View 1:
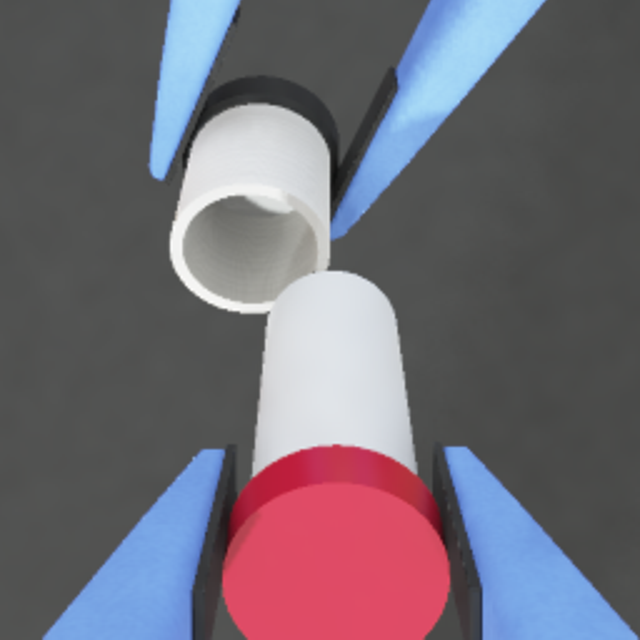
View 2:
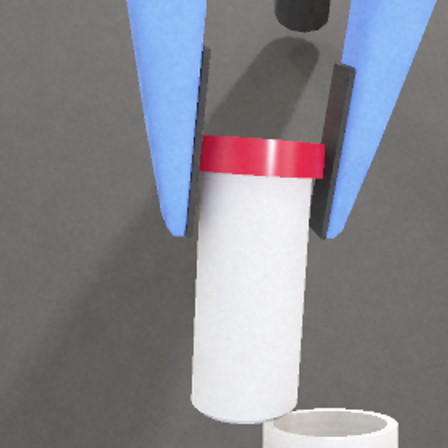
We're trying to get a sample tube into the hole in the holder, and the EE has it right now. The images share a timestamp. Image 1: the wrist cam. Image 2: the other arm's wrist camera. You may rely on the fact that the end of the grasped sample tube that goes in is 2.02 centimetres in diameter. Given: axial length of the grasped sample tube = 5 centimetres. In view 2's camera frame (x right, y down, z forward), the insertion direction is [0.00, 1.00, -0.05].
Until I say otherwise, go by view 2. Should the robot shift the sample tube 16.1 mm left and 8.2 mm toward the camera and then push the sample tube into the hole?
Not yet. That move goes the wrong way. Tilt the sample tube's back end 3 degrees left and 11 degrees away from the camera, pivoting on its tip. Shift the sample tube 16.1 mm right and 8.2 mm toward the camera. Then slide it straight in.
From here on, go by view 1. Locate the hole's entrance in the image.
[250, 250]
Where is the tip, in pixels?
[331, 326]
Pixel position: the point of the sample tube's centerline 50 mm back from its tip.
[336, 577]
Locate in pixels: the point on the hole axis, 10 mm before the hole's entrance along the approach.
[244, 295]
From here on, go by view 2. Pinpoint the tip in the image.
[244, 403]
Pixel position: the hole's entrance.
[330, 422]
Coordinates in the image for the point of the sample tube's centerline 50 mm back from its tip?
[258, 142]
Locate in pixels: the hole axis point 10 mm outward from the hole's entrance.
[330, 367]
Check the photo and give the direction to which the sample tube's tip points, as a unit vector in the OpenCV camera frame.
[-0.07, 0.99, 0.14]
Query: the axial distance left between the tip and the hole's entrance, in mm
1.9 mm
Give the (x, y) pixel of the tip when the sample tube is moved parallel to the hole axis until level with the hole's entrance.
[244, 414]
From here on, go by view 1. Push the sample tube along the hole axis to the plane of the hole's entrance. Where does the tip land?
[331, 318]
